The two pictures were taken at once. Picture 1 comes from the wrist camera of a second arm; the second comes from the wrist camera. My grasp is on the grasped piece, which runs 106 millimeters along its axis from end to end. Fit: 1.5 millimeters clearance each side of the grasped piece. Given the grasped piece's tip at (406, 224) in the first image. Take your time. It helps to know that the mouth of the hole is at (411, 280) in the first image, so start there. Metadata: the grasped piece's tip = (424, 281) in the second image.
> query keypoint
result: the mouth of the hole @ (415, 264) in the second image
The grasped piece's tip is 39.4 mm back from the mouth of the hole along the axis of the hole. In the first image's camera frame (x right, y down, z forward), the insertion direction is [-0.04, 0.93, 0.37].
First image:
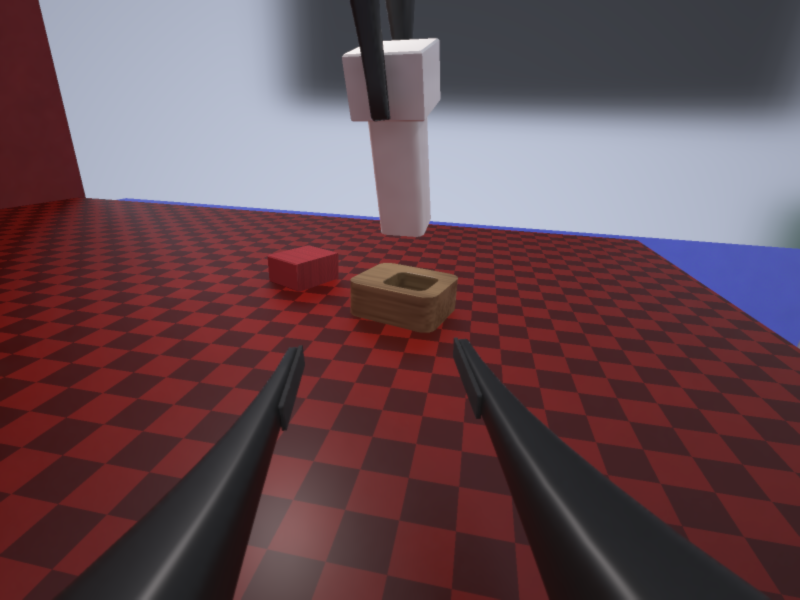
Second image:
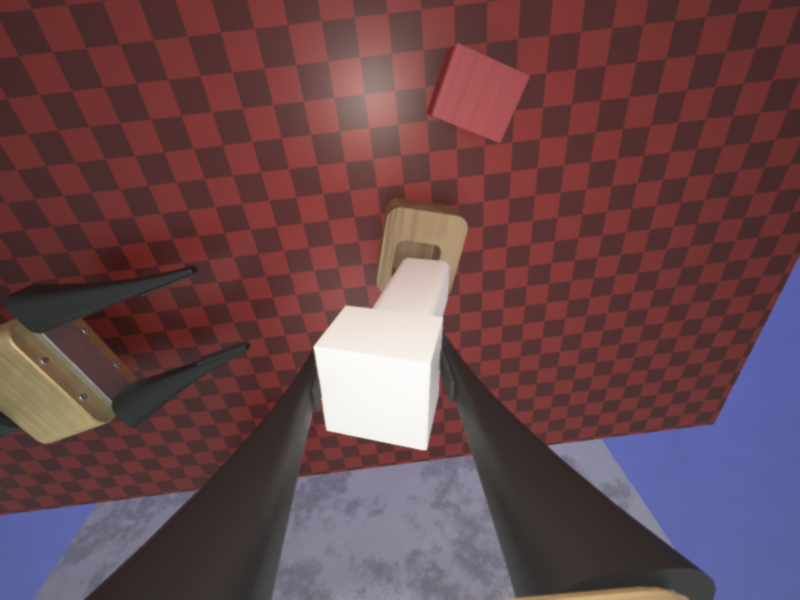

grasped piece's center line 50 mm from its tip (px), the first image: (400, 151)
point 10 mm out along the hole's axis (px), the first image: (412, 267)
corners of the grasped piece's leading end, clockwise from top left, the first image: (391, 213), (432, 215), (422, 237), (379, 234)
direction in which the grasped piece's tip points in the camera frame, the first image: [0.08, 0.78, 0.62]
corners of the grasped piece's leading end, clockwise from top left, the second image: (401, 257), (449, 261), (447, 305), (401, 300)
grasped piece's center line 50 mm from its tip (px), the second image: (406, 323)
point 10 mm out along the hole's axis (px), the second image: (417, 270)
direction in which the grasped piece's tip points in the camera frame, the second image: [0.24, -0.46, 0.85]
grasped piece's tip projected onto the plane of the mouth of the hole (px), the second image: (417, 256)
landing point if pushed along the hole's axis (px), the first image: (404, 279)
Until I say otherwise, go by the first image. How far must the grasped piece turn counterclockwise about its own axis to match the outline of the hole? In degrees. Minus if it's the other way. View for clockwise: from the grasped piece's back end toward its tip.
-10.4
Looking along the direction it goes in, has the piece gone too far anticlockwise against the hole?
Yes
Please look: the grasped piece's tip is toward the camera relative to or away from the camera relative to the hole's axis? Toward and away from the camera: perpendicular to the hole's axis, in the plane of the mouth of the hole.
away
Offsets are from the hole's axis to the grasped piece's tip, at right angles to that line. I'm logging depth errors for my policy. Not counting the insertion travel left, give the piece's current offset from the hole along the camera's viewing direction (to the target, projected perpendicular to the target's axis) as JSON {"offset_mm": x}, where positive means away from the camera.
{"offset_mm": 2.4}
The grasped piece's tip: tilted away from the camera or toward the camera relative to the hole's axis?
away
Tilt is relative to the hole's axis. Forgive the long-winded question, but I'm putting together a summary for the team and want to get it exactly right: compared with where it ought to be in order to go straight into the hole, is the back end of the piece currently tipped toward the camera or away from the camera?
Toward
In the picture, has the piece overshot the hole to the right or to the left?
It has overshot to the left.
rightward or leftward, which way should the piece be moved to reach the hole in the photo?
rightward
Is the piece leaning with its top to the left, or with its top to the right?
Top to the left
